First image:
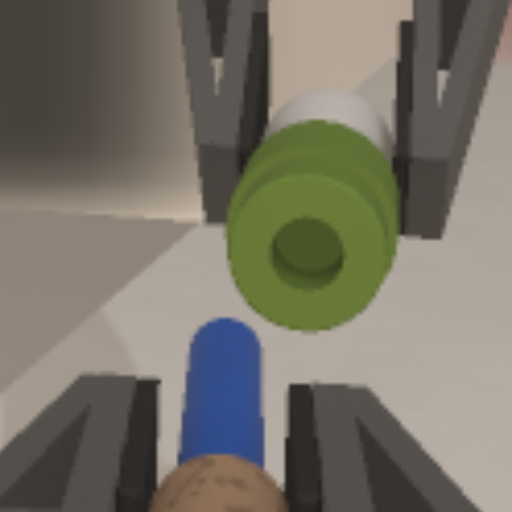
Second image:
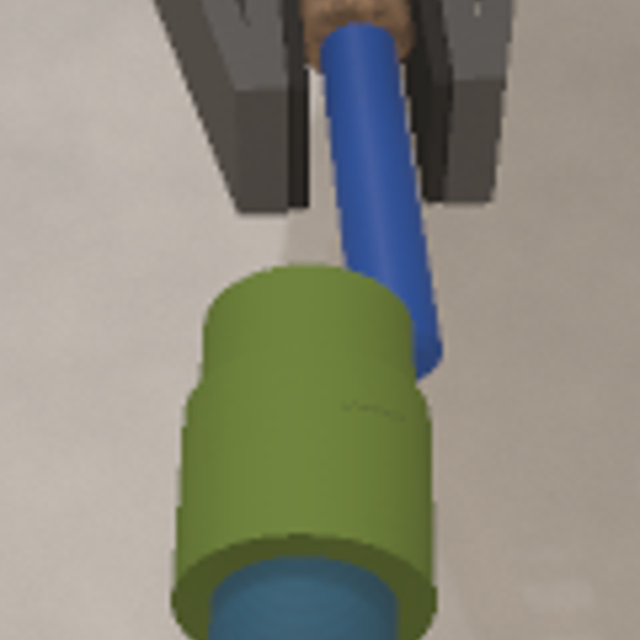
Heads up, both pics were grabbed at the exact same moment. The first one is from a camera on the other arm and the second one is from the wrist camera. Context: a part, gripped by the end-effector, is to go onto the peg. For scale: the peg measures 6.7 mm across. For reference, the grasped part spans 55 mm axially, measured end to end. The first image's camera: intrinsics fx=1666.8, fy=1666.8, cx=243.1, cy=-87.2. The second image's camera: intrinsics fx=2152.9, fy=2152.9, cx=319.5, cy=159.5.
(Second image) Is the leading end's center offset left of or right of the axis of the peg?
left

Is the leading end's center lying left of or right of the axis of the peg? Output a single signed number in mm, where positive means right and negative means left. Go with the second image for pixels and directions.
-6

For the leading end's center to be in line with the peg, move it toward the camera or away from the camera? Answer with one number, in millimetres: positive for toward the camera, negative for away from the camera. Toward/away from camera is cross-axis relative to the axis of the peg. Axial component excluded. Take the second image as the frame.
-9

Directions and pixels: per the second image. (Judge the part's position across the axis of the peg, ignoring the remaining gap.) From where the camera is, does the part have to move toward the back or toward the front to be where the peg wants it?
back
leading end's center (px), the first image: [306, 254]
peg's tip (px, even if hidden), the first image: [225, 350]
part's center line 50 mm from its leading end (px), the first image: [329, 148]
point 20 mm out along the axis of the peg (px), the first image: [228, 285]
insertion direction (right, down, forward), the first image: [0.00, 0.08, -1.00]
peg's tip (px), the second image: [400, 366]
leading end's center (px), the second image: [308, 328]
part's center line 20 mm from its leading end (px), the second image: [304, 571]
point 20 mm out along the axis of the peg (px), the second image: [431, 595]
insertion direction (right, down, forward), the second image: [-0.08, -0.72, 0.69]
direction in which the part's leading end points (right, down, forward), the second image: [0.01, -0.73, 0.68]
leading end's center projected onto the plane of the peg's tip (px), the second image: [305, 298]
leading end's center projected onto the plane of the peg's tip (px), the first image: [307, 262]
